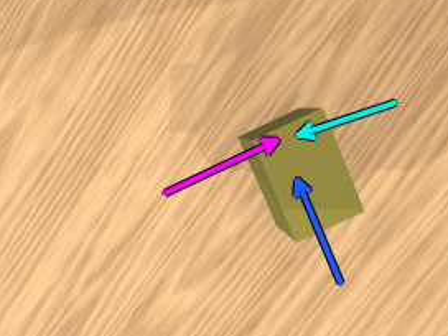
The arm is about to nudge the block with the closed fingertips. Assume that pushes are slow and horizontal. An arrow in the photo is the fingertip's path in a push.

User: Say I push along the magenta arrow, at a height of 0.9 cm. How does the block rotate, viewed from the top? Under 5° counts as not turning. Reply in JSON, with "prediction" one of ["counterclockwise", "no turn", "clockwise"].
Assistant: {"prediction": "clockwise"}
